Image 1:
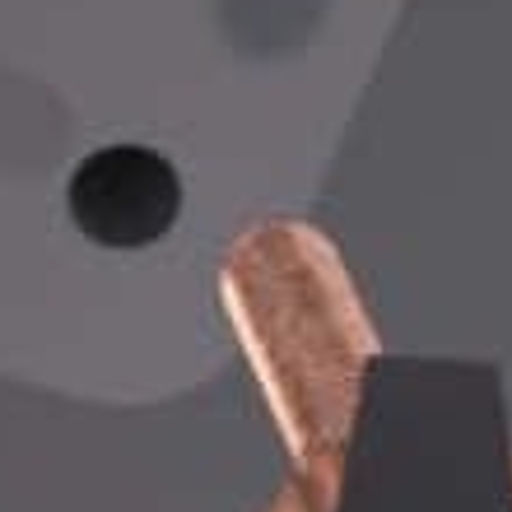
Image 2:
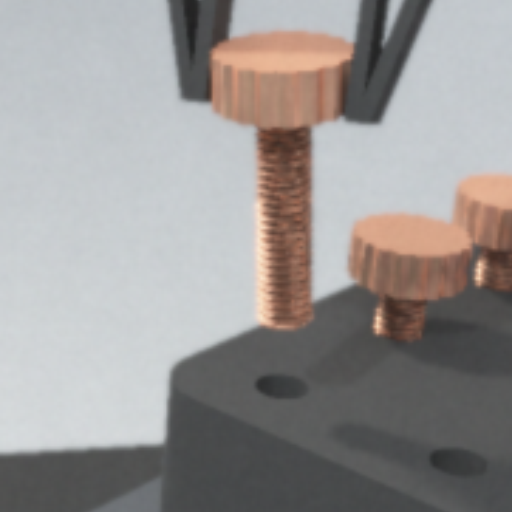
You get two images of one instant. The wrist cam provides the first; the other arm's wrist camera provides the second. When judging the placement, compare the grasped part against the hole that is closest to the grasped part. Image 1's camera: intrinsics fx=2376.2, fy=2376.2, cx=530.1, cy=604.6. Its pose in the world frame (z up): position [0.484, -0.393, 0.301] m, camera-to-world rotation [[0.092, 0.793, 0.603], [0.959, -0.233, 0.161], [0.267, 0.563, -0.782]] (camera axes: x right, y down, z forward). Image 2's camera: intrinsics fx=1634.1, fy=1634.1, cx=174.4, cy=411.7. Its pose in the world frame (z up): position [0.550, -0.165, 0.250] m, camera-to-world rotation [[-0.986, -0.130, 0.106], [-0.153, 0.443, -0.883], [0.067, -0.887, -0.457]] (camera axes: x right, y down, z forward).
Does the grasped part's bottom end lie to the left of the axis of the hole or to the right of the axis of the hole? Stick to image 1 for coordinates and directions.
Right
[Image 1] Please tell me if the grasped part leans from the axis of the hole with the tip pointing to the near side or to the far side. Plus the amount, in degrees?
Near side, 6°
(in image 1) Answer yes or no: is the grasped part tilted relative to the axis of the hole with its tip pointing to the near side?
Yes
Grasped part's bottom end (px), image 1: (276,268)
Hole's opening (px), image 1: (125,197)
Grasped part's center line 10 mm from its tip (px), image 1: (313,350)
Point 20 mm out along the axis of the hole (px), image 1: (166,328)
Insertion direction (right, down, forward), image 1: [-0.27, -0.56, 0.78]
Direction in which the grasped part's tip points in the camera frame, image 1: [-0.32, -0.63, 0.71]
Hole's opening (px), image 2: (282,386)
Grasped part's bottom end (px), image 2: (285,319)
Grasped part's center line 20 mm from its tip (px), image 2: (284,186)
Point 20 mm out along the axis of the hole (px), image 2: (295,263)
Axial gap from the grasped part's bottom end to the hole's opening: 14.7 mm
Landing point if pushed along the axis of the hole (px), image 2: (275,411)
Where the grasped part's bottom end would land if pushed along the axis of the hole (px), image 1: (239,176)
